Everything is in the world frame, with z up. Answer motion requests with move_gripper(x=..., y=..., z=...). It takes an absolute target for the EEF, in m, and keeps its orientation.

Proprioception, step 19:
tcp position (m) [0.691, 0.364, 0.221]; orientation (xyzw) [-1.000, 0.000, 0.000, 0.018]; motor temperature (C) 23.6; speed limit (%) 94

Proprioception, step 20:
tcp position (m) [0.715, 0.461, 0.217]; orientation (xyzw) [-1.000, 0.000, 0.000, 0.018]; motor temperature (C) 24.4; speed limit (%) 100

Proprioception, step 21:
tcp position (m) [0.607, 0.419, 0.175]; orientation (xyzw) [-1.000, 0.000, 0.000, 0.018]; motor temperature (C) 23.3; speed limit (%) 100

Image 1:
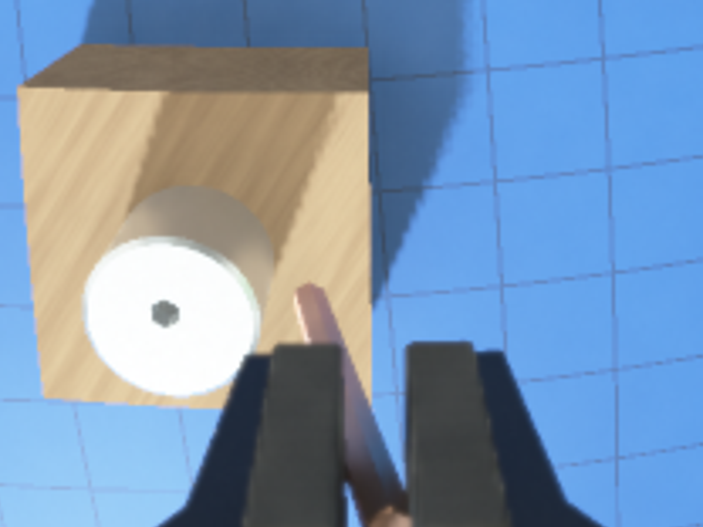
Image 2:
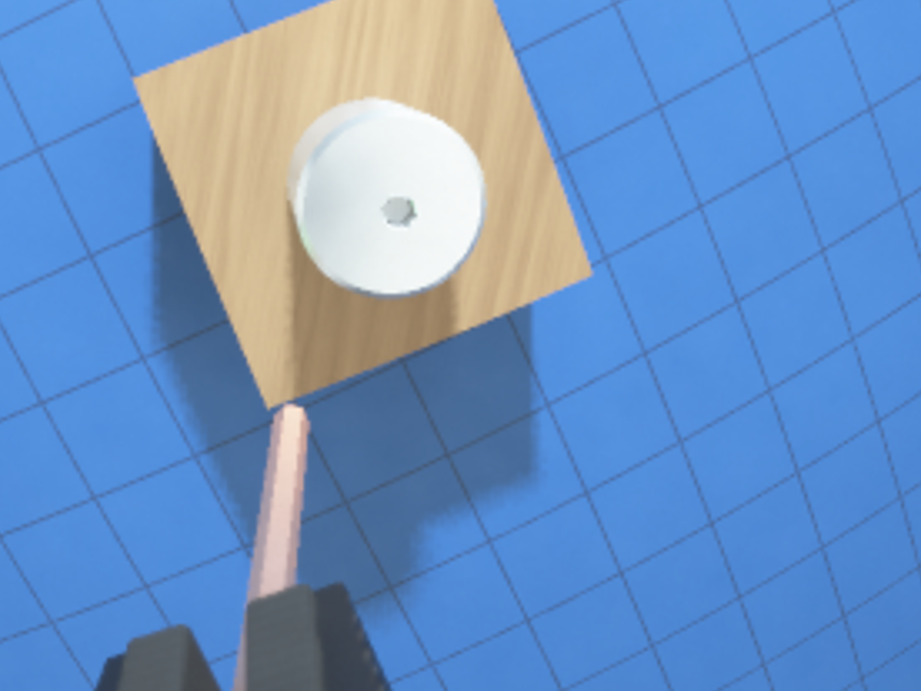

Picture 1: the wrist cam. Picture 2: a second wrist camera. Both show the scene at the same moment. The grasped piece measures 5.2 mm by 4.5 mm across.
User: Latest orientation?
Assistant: [-1.000, 0.000, 0.000, 0.018]
